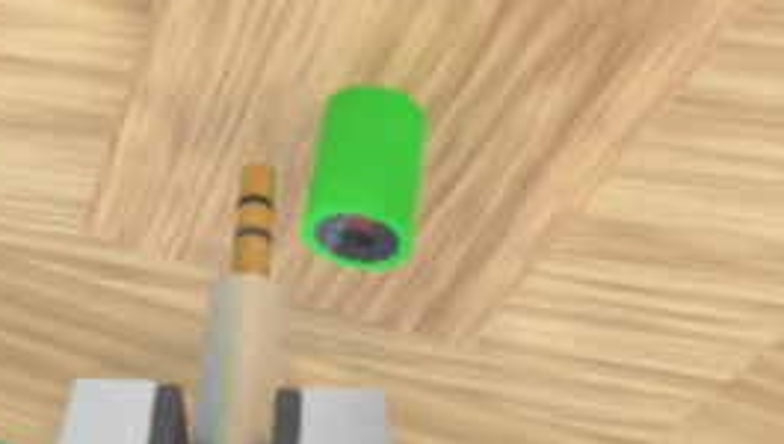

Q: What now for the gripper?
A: Swing the grasped part's tail end 6.7° left and 5.0° away from the camera, pivoting on its tip. Move the grasped part 10.8 mm right and 8.9 mm away from the camera. Then slide it straight in.
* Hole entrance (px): (356, 238)
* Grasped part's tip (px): (258, 170)
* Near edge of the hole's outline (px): (358, 228)
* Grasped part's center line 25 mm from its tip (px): (238, 414)
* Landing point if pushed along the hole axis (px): (259, 167)
